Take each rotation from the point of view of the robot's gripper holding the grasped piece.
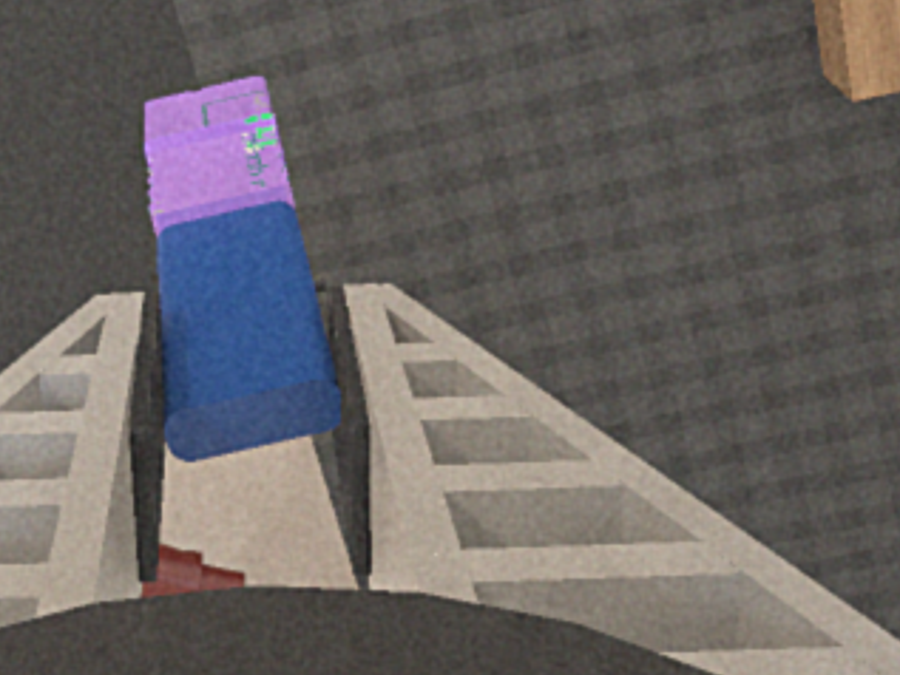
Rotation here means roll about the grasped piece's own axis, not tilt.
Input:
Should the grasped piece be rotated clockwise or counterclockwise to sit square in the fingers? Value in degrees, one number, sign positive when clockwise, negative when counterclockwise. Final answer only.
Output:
10.6
